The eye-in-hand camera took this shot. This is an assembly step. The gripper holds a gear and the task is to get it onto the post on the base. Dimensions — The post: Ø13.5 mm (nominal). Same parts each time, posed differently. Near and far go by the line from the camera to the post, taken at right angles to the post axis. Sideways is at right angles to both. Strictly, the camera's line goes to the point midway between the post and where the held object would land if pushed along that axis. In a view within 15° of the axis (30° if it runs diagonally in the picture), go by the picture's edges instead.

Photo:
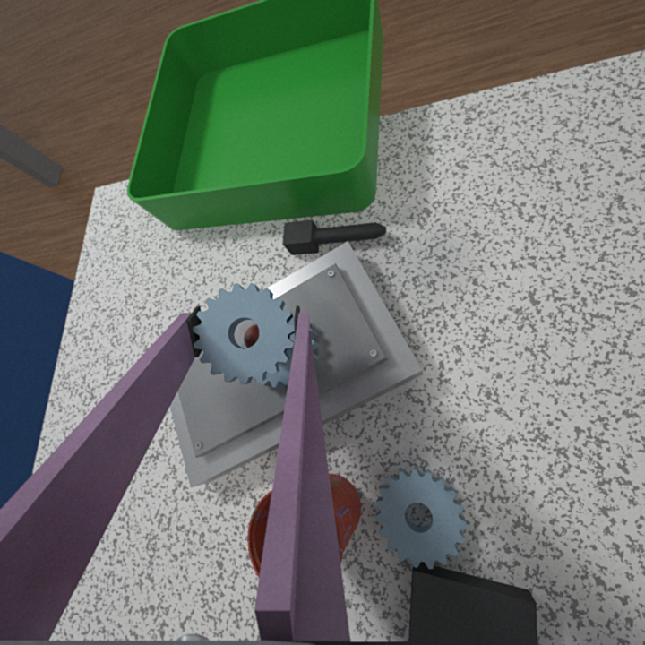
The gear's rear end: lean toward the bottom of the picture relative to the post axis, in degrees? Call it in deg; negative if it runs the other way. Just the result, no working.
2
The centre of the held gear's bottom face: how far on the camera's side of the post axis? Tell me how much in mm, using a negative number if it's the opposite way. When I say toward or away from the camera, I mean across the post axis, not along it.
2.2
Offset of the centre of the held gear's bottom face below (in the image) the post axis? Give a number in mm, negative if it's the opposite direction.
0.1

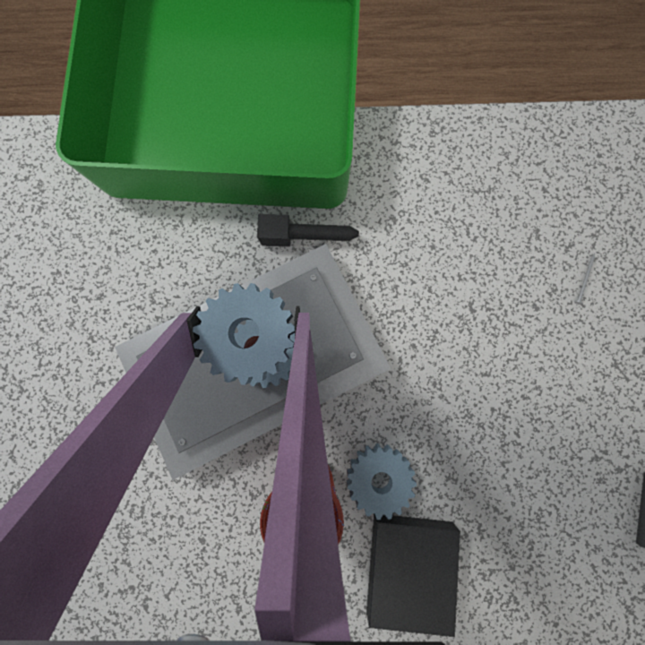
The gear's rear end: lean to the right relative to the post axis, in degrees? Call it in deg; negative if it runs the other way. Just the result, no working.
0
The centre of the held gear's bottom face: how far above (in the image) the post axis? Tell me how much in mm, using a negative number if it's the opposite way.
6.1
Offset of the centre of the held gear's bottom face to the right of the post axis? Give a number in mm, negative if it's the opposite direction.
0.1

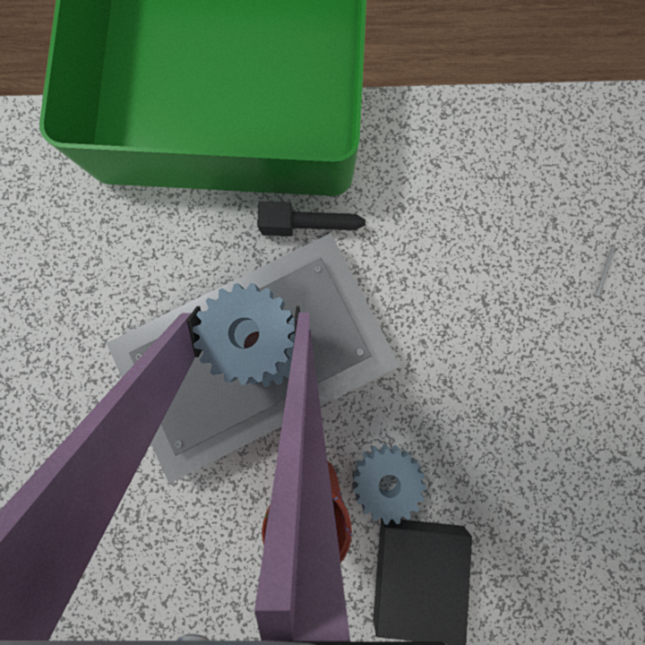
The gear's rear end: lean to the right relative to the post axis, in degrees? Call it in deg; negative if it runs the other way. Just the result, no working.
0
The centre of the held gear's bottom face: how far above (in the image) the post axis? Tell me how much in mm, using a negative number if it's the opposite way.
5.0
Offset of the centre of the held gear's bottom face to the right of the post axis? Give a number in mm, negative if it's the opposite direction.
-3.0
